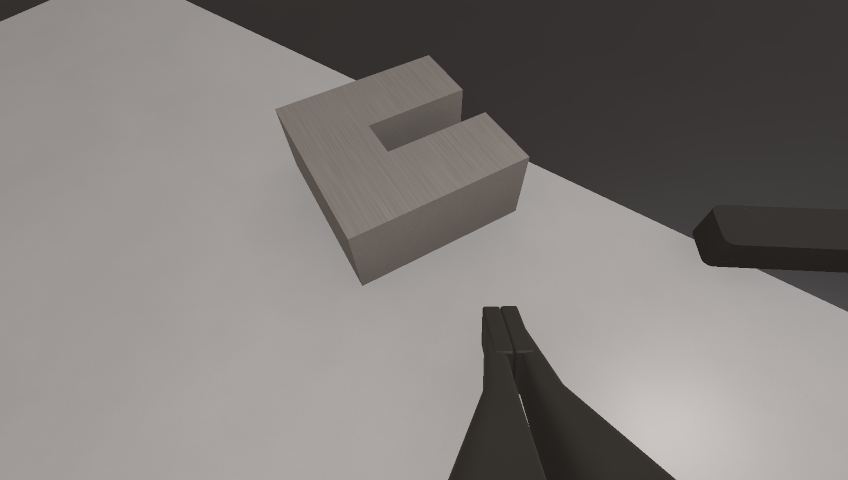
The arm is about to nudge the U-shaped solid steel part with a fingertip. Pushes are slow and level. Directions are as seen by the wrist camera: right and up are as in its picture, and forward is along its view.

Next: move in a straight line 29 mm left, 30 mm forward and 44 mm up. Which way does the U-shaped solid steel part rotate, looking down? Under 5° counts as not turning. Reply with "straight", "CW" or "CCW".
straight

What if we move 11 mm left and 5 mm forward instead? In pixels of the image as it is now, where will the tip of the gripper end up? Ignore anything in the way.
[466, 322]

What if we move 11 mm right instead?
[531, 325]
